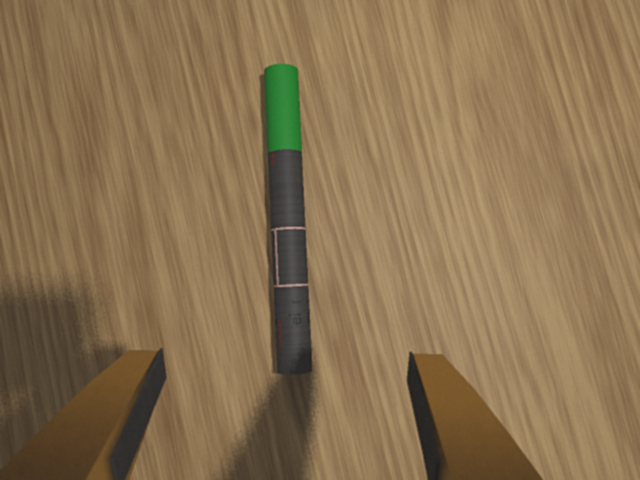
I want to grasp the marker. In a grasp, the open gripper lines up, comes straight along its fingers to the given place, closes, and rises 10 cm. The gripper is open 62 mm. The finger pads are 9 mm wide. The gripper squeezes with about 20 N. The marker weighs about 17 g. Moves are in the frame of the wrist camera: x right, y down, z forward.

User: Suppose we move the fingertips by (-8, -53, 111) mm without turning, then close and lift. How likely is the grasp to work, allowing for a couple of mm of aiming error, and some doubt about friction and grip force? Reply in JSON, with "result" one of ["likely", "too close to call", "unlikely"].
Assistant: {"result": "likely"}

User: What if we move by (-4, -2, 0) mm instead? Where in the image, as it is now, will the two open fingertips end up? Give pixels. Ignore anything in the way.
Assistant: (149, 356) and (391, 359)

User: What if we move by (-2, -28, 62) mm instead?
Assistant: (208, 248) and (375, 251)

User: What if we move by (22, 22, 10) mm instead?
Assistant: (254, 434) and (481, 437)

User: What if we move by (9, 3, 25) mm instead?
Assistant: (219, 352) and (423, 355)

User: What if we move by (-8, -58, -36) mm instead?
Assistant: (67, 98) and (399, 103)

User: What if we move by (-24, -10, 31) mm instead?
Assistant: (118, 307) and (315, 310)

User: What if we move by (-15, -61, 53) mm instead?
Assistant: (165, 157) and (340, 160)

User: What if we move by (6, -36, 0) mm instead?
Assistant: (187, 220) and (430, 223)
